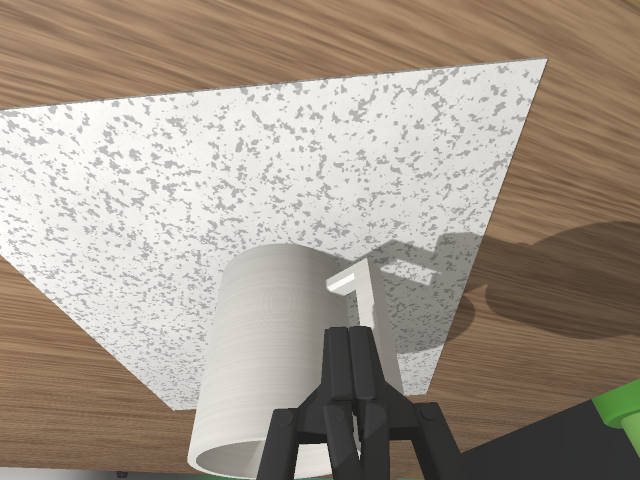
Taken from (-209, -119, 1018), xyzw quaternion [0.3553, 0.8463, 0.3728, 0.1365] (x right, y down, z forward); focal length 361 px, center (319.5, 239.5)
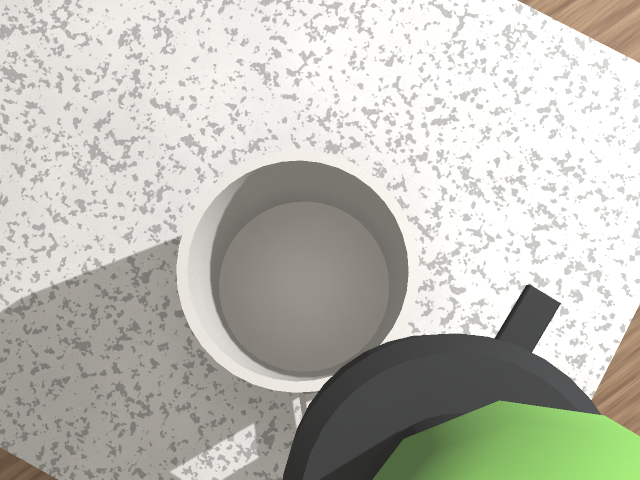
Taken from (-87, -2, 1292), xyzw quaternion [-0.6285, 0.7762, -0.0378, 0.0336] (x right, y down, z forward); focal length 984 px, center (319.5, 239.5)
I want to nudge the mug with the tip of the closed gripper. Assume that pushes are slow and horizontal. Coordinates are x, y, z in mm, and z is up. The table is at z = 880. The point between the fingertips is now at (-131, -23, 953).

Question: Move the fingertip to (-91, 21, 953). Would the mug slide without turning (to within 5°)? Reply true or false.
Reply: false

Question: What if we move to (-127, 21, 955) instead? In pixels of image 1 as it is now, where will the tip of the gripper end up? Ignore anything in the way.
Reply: (407, 378)

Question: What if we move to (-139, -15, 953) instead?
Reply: (377, 338)

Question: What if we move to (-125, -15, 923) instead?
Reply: (342, 287)

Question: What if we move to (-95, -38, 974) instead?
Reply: (249, 417)

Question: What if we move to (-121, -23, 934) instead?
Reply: (324, 305)

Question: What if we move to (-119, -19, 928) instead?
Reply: (327, 298)
